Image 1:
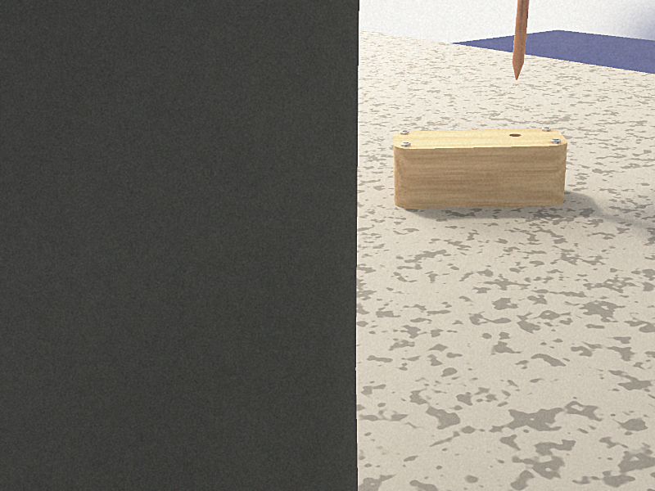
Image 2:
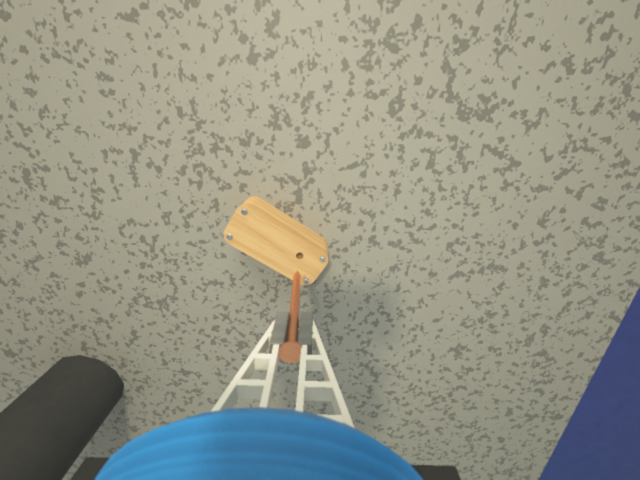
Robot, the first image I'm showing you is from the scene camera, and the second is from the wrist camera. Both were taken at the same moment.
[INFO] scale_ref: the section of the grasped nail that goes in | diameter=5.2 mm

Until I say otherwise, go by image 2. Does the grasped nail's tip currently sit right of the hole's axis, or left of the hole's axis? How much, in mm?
right, 0.2 mm
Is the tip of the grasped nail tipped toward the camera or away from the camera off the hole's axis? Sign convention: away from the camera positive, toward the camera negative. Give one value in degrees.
-1
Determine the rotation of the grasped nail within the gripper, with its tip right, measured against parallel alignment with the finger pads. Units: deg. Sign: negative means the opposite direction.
-2
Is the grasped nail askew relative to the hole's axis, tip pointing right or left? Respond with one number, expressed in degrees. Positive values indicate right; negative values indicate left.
-3
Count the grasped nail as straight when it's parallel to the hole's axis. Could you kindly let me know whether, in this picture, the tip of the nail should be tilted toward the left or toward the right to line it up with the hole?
The tip should be tilted toward the right.
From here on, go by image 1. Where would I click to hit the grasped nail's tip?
[516, 79]
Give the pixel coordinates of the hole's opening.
[515, 135]
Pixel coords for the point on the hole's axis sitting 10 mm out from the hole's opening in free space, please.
[516, 113]
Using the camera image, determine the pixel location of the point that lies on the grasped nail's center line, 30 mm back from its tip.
[522, 11]
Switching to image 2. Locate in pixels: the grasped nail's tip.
[297, 270]
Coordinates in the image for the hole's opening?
[299, 255]
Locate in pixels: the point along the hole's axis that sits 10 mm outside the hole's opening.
[298, 261]
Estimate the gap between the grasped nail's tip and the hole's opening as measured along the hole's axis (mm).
25.3 mm
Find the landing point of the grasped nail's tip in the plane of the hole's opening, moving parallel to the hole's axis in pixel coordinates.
[300, 254]
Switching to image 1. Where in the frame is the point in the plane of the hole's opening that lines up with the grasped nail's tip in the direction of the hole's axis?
[514, 134]
